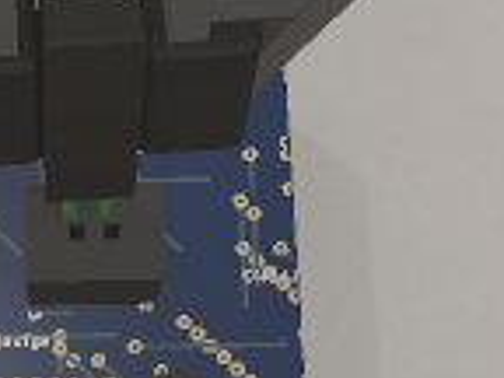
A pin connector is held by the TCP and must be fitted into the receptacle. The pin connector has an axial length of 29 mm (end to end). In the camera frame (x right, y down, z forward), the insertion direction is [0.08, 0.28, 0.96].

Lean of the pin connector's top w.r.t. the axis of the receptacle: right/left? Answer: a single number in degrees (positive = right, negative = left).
-1

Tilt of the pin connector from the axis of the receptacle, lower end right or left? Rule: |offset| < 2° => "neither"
neither

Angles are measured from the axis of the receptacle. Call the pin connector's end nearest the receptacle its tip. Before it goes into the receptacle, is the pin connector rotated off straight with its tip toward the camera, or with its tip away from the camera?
It's rotated with its tip toward the camera.

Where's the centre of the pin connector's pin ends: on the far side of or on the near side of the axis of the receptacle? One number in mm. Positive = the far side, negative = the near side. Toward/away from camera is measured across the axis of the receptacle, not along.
0.8

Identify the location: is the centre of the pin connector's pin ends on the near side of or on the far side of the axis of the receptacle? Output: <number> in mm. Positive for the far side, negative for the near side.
0.8
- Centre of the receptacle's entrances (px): [94, 231]
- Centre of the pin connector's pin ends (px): [87, 213]
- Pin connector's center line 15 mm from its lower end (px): [89, 120]
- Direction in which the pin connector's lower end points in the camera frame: [0.09, 0.39, 0.92]
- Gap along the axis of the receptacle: 1.5 mm
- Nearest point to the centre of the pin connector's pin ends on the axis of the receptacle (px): [94, 225]
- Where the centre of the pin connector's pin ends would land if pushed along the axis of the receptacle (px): [86, 219]
